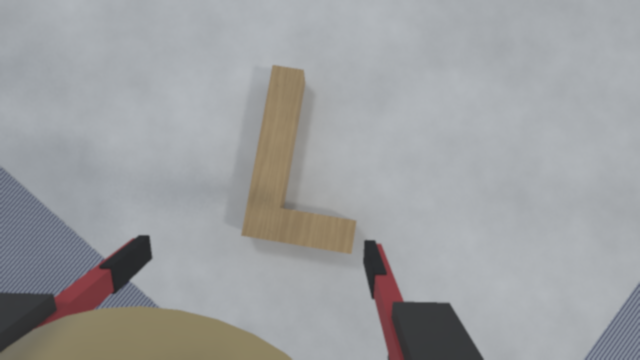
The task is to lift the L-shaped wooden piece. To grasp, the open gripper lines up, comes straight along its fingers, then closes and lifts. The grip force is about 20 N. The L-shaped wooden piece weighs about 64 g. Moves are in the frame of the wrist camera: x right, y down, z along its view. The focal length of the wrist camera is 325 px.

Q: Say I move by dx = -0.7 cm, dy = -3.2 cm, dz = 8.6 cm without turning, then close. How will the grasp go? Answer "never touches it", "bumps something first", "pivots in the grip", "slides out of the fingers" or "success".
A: success
